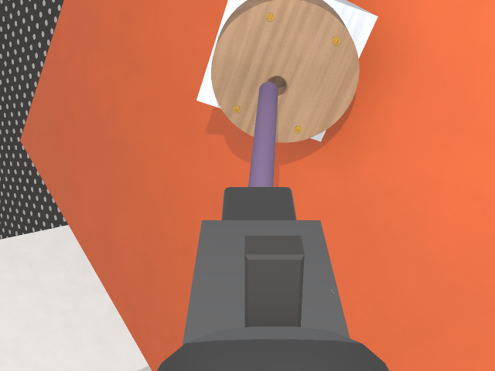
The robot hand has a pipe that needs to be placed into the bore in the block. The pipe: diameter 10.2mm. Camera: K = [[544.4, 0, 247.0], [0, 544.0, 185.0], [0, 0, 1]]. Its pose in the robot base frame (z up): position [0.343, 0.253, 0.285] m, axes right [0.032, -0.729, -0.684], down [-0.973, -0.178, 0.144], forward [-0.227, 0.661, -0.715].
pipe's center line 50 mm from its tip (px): [264, 137]
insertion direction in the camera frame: [0.03, -0.50, 0.87]
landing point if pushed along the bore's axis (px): [268, 86]
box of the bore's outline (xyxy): [266, 77, 286, 96]

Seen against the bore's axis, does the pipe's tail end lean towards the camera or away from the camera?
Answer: away

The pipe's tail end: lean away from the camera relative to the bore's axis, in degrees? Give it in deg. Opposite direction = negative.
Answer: 6.1

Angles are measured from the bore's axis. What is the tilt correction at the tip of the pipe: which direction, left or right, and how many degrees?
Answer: Left, 2.6°

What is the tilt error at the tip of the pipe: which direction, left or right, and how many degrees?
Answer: Right, 2.6°

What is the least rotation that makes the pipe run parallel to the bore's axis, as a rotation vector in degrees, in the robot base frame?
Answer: [2, 4, 5]

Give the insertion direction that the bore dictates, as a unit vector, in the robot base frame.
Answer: [0.29, 0.64, -0.71]
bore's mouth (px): [276, 86]
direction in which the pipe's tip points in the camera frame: [0.07, -0.59, 0.81]
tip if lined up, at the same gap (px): [276, 90]
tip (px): [268, 90]
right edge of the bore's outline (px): [286, 86]

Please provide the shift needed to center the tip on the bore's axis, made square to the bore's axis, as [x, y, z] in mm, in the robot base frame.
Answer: [0.1, -3.4, -3.0]

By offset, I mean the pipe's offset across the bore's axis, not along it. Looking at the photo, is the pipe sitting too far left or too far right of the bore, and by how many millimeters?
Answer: Too far left, 4.5 mm
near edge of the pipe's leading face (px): [268, 81]
